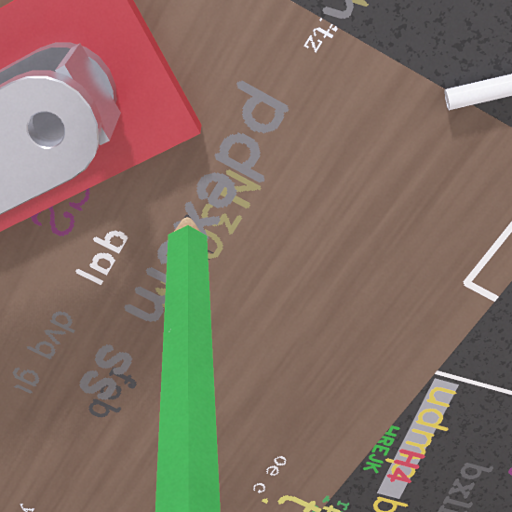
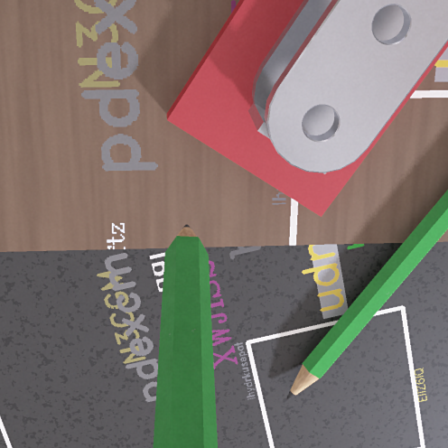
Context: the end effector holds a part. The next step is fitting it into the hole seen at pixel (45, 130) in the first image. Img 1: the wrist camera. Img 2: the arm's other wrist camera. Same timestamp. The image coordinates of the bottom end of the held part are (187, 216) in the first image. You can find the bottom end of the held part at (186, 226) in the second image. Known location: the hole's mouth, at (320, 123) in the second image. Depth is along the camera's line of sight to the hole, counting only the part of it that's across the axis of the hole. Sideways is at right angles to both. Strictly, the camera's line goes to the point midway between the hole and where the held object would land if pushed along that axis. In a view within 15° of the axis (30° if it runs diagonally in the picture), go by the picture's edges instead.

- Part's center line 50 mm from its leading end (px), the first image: (187, 332)
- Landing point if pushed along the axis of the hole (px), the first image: (196, 154)
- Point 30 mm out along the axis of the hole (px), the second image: (344, 154)
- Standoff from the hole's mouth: 39.7 mm
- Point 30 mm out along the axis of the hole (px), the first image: (19, 172)
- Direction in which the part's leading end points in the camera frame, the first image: [0.00, -0.43, 0.90]
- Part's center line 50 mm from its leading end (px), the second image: (186, 336)
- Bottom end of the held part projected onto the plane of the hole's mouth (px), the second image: (180, 175)
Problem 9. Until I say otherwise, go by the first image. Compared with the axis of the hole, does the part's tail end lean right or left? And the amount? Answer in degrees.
Right, 3°
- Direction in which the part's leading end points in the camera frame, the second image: [0.00, -0.43, 0.90]
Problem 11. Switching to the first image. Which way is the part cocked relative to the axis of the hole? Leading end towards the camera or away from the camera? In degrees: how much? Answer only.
Away, 2°
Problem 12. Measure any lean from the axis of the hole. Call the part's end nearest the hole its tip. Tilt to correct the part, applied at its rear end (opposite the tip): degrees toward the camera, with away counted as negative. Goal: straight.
-2°
